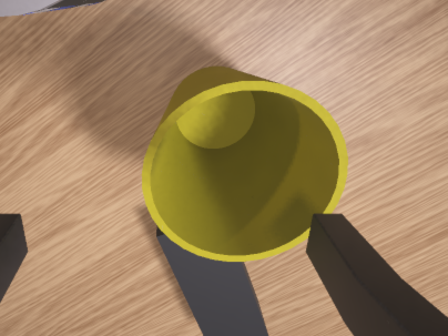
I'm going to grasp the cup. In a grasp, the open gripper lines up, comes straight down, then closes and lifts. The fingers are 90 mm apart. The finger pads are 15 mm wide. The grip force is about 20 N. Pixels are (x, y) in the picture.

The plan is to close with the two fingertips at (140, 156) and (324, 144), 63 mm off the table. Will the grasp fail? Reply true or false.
false
